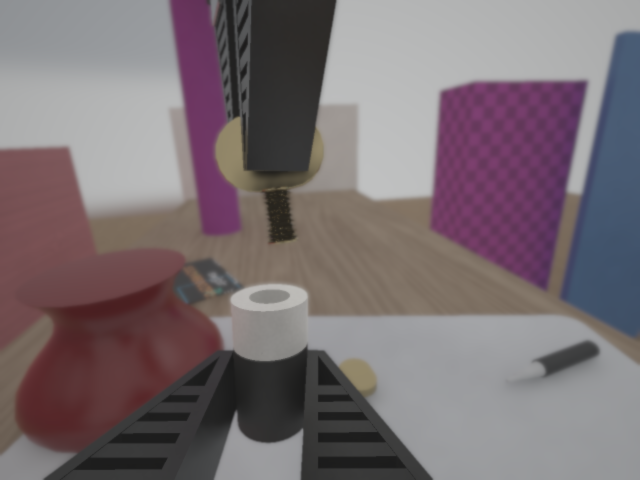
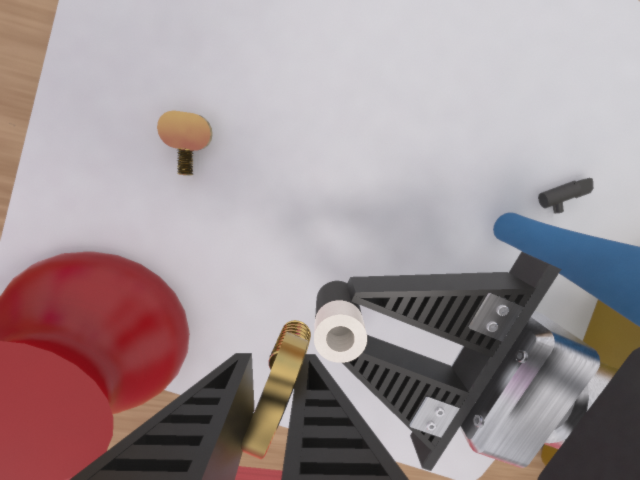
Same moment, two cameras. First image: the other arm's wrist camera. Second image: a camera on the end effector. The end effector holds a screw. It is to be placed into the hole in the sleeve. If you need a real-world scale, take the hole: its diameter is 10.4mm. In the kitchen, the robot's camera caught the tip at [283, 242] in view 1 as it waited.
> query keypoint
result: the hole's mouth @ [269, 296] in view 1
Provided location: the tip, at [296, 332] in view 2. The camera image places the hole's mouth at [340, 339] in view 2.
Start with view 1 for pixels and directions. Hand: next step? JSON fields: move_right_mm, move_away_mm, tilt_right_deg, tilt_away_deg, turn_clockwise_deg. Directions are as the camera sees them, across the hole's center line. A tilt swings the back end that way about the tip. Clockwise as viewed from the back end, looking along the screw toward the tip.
{"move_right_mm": -4.1, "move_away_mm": -16.7, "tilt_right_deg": 6, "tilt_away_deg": -6, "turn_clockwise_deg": 0}
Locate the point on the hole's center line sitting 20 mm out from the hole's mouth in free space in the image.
[267, 218]
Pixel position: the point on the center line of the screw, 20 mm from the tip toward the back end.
[274, 175]
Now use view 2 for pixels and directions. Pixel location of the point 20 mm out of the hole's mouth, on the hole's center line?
[343, 373]
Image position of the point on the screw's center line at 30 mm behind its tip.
[270, 404]
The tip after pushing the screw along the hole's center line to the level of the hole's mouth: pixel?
[299, 317]
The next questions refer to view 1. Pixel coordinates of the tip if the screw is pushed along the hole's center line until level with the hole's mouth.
[283, 276]
